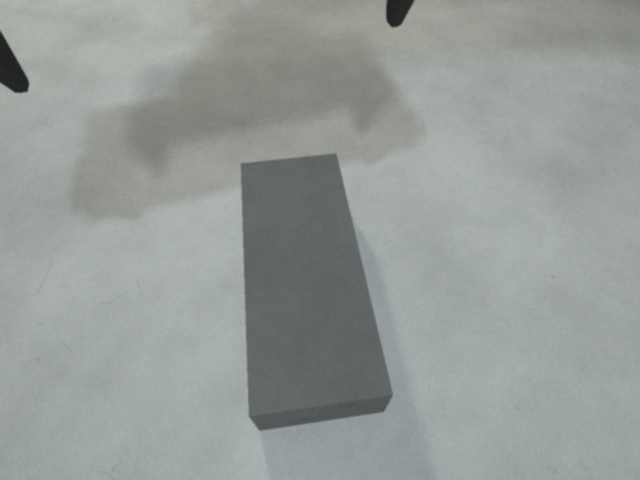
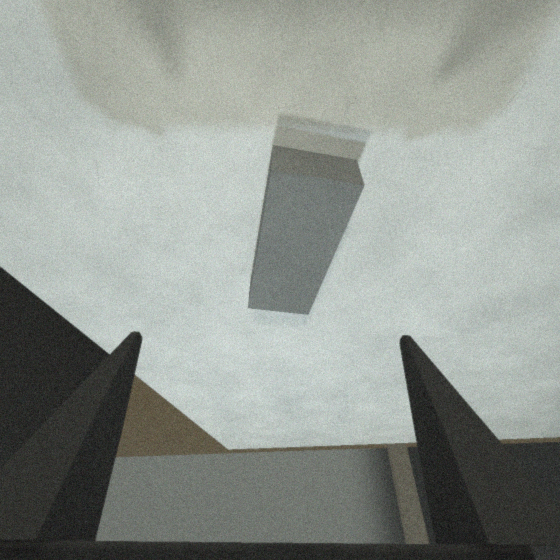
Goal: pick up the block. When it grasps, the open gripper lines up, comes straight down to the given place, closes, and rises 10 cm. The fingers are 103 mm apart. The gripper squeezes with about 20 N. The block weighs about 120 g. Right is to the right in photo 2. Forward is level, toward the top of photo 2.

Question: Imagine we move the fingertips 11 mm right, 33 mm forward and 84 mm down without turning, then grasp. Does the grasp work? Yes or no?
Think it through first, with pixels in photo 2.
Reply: Open fingertips: (191, 150) and (400, 153)
Their height above the table: 12 mm
Way in: clear.
The fingers overlap it by 13 mm from their tips.
They meet a corner or a slope.
That's too steep for friction to hold.
Answer: No

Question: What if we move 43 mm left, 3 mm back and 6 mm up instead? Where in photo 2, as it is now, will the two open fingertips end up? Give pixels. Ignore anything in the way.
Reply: (29, 349) and (292, 352)

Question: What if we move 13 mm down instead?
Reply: (149, 307) and (393, 310)

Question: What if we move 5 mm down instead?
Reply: (144, 323) and (397, 326)

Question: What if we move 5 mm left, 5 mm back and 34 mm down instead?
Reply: (154, 277) and (368, 280)
